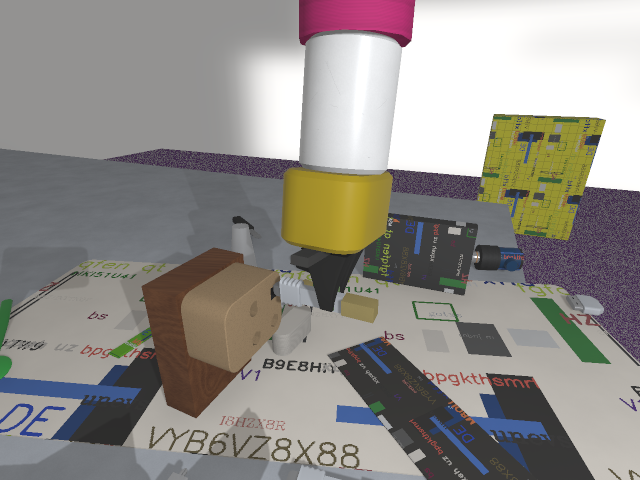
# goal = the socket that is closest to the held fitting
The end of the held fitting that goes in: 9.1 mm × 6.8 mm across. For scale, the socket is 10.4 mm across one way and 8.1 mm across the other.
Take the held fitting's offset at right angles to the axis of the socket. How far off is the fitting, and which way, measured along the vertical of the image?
3.8 mm toward the top
